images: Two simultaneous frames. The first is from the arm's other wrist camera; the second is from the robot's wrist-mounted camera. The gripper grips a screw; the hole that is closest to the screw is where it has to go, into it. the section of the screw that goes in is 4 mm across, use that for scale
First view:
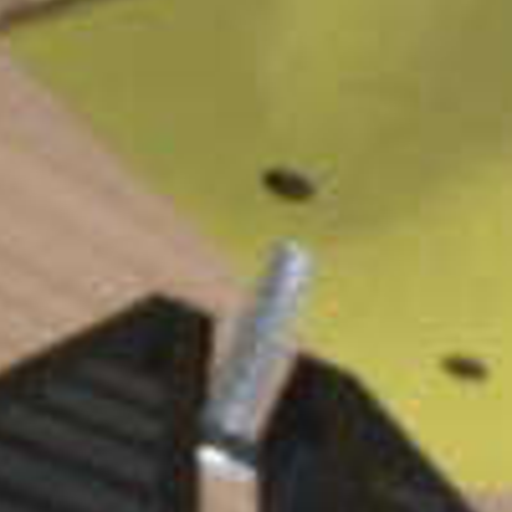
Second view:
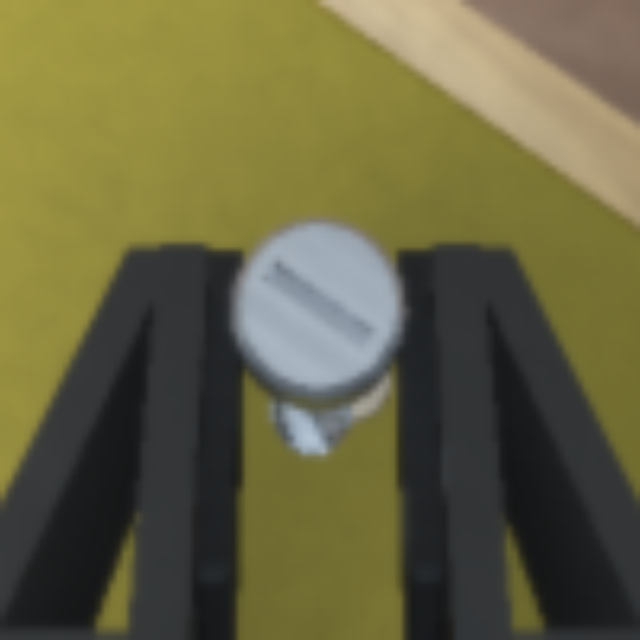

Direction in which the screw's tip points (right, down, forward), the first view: [0.36, -0.91, 0.21]
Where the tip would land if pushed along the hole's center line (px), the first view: (316, 186)
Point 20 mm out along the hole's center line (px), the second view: (363, 380)
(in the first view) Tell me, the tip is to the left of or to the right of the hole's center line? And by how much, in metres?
Right, 0.002 m
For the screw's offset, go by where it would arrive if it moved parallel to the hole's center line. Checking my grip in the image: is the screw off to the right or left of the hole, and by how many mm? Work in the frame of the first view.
Right, 2 mm
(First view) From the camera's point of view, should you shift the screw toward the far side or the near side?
The far side
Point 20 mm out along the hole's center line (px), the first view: (212, 386)
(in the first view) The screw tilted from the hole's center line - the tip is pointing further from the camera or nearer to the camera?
Nearer
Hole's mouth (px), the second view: (348, 372)
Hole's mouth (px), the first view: (288, 185)
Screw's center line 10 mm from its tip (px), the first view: (247, 363)
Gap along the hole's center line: 0.007 m
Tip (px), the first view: (292, 252)
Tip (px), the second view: (312, 412)
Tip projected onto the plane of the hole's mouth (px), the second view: (309, 408)
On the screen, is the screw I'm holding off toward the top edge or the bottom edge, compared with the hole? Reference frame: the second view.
bottom
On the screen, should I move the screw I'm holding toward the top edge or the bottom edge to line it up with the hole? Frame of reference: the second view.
top
